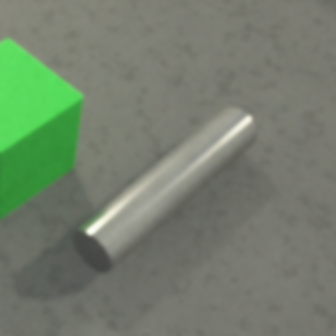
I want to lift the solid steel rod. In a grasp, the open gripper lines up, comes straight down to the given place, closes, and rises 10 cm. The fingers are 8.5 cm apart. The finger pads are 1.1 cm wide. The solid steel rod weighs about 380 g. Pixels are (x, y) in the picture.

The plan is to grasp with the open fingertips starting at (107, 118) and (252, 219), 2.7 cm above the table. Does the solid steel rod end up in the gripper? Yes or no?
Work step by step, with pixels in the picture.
Way in: clear.
Between the pads: nothing. They close 0.3 cm short of it.
Answer: No
